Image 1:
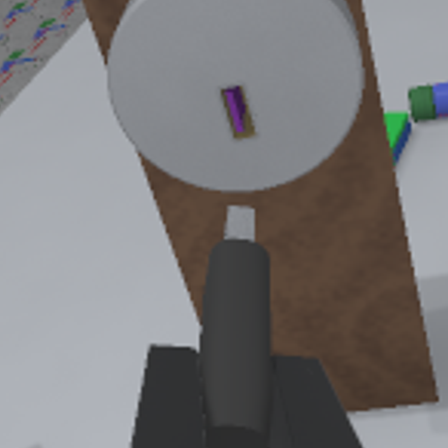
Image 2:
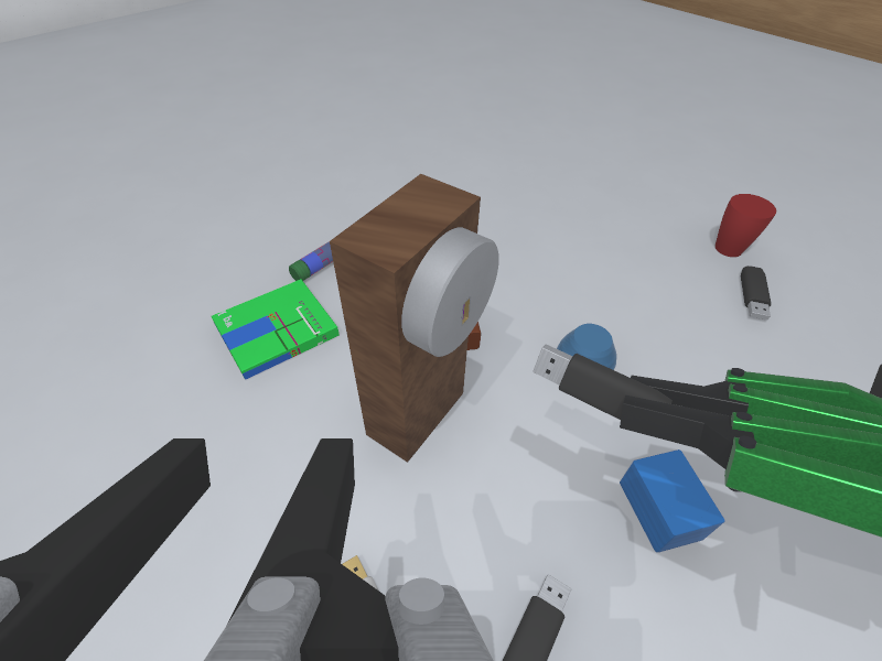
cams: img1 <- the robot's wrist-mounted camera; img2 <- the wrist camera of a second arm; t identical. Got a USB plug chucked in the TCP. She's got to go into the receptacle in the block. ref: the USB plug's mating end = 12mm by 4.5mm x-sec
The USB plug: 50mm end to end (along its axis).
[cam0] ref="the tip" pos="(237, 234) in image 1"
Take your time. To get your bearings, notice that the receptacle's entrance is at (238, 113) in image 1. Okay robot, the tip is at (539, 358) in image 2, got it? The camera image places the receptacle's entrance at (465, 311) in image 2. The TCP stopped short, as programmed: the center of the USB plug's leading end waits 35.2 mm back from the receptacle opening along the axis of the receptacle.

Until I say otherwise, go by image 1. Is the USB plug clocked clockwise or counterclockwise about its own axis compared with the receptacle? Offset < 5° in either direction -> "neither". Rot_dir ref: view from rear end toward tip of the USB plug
Clockwise
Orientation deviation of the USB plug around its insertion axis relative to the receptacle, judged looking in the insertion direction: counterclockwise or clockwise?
clockwise
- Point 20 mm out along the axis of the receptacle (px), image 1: (233, 162)
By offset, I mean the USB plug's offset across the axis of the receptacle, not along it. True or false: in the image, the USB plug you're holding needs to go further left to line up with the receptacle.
True
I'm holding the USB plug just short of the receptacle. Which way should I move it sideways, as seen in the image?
Left.
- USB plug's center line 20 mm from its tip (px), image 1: (234, 308)
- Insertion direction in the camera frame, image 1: [0.12, -0.53, 0.84]
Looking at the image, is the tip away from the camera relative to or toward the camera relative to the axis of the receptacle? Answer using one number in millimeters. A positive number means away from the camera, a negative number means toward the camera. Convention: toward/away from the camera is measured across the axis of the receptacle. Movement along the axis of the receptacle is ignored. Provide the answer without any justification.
5.4
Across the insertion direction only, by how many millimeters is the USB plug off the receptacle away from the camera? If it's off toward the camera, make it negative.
+5.4 mm
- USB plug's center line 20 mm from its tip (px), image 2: (585, 380)
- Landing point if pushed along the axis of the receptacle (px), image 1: (245, 136)
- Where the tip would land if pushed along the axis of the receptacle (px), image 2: (465, 320)
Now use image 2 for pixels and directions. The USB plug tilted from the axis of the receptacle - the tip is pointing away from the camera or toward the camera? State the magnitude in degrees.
Toward, 1°
